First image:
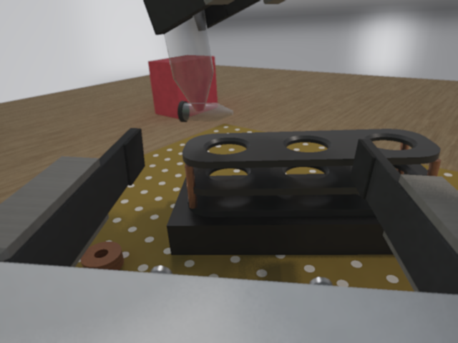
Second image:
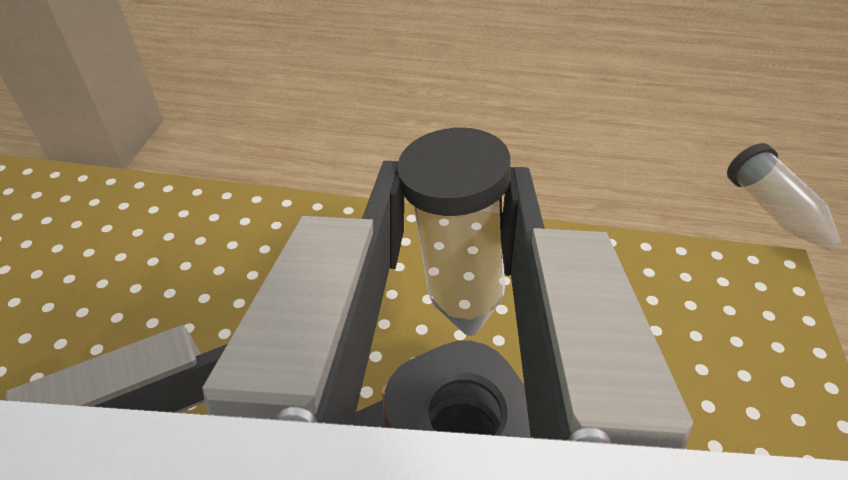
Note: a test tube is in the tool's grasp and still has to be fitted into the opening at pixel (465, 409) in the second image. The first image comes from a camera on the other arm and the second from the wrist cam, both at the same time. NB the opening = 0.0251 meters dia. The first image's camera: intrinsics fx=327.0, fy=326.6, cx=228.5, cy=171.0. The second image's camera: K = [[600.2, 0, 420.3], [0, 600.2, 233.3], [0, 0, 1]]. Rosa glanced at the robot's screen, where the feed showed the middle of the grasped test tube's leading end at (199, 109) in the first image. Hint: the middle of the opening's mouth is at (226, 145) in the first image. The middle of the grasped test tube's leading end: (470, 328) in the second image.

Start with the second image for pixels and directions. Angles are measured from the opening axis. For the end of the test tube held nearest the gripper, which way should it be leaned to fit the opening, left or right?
right

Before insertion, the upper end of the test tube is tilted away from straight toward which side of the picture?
Left

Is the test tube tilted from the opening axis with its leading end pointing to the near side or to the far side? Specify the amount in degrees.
0°

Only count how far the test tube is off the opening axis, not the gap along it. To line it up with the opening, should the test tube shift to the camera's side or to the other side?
the camera's side

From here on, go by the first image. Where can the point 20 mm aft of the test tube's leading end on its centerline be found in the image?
(194, 77)

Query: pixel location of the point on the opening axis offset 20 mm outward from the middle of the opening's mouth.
(224, 113)

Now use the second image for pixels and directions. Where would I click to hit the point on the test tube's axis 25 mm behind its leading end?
(465, 280)

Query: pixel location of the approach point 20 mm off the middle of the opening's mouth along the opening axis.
(468, 378)

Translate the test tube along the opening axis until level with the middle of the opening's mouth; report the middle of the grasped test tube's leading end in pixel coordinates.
(467, 360)

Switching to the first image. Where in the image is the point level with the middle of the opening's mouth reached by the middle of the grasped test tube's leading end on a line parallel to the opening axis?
(202, 140)

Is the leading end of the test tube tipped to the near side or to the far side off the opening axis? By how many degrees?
5° to the far side

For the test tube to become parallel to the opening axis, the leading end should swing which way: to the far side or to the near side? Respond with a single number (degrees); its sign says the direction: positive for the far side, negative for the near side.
-5
